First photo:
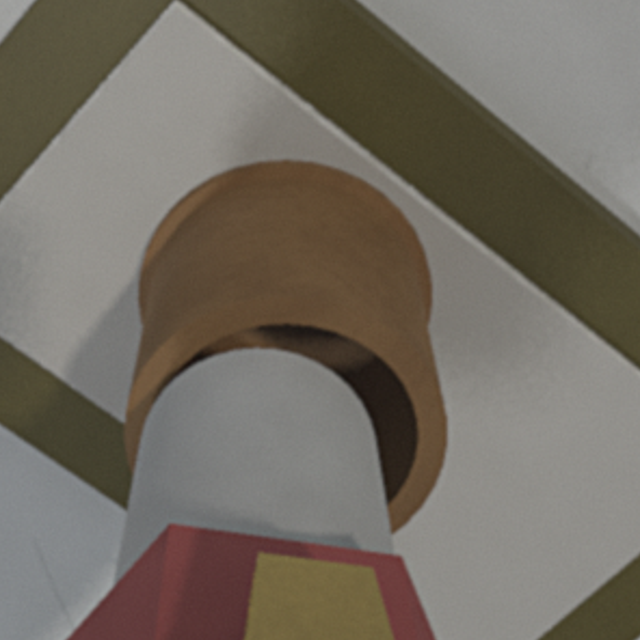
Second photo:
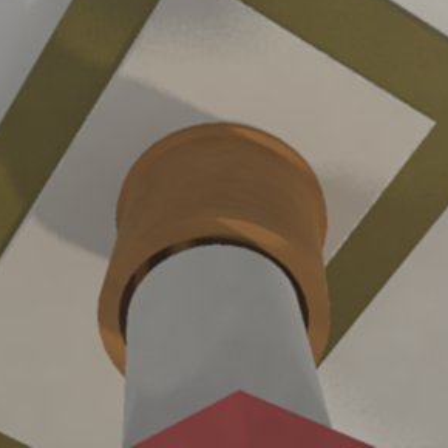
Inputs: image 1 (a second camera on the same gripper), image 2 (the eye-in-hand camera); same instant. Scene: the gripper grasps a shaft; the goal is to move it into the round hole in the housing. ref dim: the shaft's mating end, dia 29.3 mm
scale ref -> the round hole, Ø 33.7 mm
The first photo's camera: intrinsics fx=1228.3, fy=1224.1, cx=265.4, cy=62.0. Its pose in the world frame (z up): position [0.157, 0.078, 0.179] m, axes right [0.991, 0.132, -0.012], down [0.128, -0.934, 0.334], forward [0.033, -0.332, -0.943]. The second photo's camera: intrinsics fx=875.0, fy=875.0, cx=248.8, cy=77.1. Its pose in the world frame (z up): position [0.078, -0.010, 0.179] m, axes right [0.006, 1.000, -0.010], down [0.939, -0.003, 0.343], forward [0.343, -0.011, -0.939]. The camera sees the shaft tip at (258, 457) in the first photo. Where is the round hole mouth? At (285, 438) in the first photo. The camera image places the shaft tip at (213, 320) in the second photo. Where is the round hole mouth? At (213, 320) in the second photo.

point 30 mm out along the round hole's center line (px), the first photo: (286, 617)
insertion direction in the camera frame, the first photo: [0.01, -0.33, 0.94]
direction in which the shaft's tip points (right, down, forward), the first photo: [0.00, -0.22, 0.97]
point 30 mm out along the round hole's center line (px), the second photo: (203, 446)
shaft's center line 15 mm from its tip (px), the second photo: (220, 378)
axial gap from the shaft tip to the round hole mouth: 4.8 mm
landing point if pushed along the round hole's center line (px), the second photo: (215, 303)
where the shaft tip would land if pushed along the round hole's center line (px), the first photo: (258, 433)

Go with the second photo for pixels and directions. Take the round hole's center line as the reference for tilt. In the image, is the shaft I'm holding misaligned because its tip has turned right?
No

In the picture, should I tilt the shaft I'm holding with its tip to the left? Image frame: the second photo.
No

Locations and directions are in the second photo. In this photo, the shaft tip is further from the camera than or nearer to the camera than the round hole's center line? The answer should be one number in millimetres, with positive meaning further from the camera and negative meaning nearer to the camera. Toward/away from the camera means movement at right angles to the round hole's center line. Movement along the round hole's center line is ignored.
-3.5

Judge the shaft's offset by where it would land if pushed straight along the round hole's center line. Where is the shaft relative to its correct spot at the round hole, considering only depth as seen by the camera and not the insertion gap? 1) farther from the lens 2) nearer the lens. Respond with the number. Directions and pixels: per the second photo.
2
